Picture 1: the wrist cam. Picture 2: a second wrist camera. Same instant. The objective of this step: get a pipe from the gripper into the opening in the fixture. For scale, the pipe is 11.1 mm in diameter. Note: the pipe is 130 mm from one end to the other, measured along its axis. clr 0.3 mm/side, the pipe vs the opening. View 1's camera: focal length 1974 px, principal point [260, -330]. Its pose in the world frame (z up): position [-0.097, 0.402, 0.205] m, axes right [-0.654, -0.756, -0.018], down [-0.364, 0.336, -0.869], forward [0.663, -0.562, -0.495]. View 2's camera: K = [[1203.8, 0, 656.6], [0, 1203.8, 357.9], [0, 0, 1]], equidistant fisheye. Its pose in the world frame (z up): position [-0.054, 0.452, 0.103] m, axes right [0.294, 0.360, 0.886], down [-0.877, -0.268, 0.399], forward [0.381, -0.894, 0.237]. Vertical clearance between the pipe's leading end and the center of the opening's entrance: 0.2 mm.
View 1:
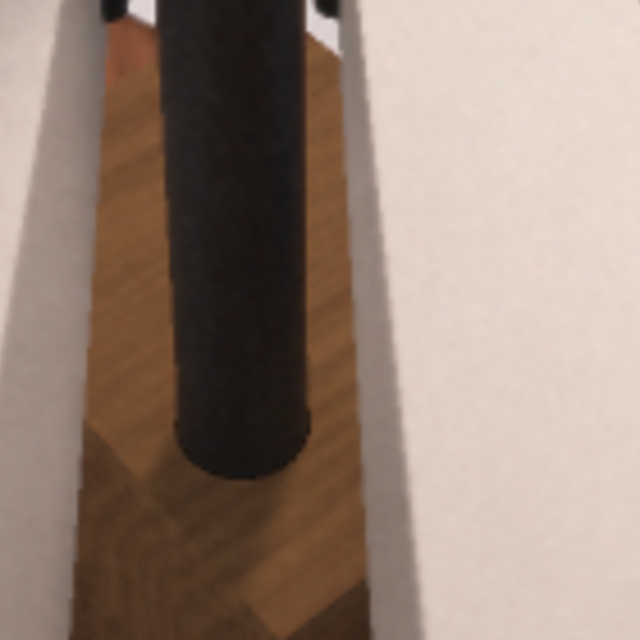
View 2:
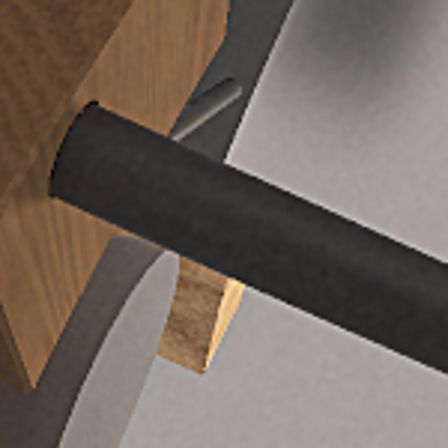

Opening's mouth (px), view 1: [243, 422]
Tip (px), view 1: [242, 422]
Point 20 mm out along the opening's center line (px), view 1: [237, 252]
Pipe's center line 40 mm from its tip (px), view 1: [231, 61]
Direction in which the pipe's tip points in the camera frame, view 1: [0.02, 0.87, 0.49]
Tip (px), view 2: [74, 150]
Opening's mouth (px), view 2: [74, 149]
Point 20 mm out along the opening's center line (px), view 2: [234, 222]
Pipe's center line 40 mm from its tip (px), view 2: [402, 299]
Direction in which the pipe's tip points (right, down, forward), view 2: [-0.88, -0.40, -0.24]
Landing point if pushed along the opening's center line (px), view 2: [73, 150]
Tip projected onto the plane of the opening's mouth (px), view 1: [242, 423]
